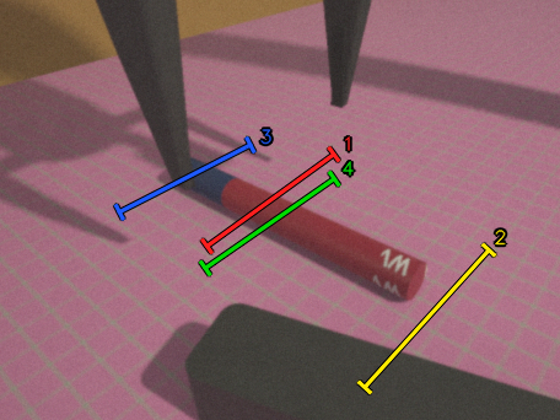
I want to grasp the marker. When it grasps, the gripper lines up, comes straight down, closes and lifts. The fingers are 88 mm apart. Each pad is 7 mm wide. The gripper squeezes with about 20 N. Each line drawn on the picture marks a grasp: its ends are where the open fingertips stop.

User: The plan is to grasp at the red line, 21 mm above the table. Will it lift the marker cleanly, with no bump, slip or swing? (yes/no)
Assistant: no
